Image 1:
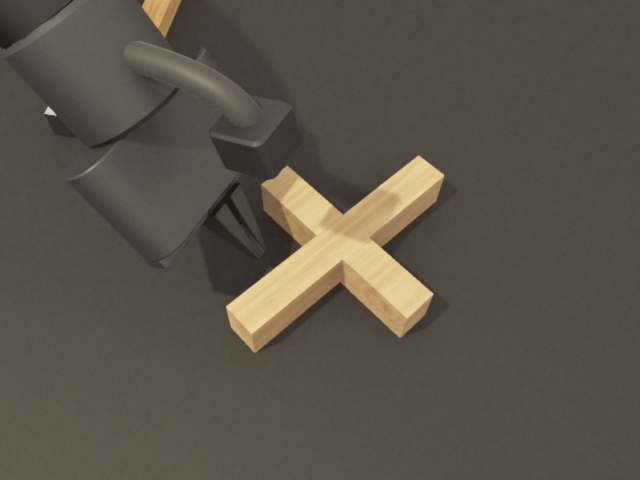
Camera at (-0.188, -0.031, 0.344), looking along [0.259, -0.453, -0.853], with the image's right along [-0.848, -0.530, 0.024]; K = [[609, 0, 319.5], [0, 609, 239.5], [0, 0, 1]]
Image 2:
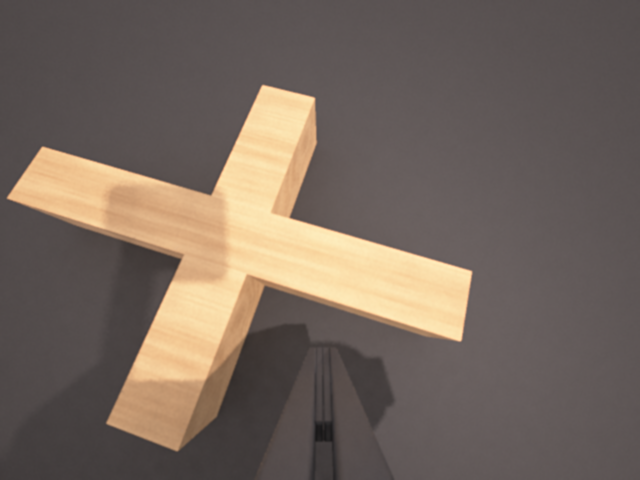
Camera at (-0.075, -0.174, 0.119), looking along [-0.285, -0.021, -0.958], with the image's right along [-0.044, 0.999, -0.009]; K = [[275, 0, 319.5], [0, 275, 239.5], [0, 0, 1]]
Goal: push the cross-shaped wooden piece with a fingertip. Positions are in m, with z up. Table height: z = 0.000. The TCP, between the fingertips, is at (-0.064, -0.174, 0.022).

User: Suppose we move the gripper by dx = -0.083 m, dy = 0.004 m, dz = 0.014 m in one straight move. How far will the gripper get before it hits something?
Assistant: About 0.015 m
